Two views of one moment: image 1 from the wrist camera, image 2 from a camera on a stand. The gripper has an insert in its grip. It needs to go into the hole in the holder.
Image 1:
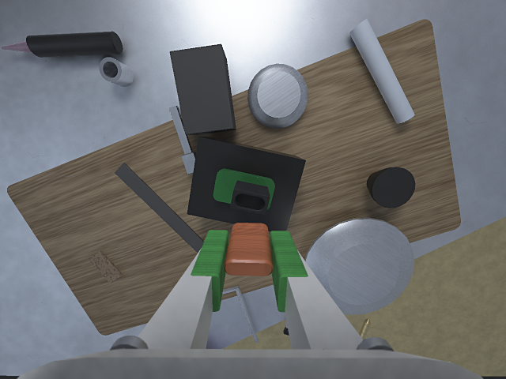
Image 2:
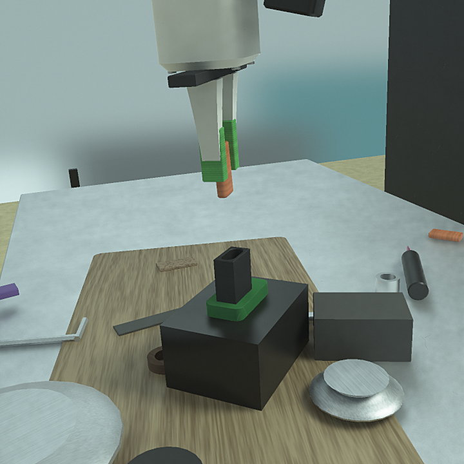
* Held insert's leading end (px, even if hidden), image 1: (250, 228)
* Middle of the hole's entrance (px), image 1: (249, 202)
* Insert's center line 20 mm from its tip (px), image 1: (249, 250)
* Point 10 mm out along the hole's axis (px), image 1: (249, 206)
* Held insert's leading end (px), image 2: (225, 194)
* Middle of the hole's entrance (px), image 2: (232, 253)
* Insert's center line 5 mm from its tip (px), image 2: (224, 186)
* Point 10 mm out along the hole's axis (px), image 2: (231, 239)
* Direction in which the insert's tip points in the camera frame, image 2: [0.10, 0.94, 0.31]
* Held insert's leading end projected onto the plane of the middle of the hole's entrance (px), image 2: (229, 254)
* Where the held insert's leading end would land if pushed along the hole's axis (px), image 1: (251, 204)
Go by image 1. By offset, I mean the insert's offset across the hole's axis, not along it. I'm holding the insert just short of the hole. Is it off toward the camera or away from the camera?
It's off away from the camera.
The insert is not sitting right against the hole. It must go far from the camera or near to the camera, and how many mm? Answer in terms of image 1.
Near to the camera, by 1.3 mm.
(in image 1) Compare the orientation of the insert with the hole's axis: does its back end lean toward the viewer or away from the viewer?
Away
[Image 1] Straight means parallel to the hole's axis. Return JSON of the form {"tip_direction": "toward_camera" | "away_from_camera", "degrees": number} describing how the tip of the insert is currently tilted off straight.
{"tip_direction": "toward_camera", "degrees": 2}
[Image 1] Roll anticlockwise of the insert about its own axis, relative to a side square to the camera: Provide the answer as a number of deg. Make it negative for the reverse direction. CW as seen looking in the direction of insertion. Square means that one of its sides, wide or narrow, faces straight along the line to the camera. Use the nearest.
1
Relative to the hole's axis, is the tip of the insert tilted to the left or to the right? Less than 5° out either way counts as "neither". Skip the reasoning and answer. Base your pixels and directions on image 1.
neither
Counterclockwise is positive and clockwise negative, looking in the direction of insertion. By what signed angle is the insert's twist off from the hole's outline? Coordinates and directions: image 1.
+11°
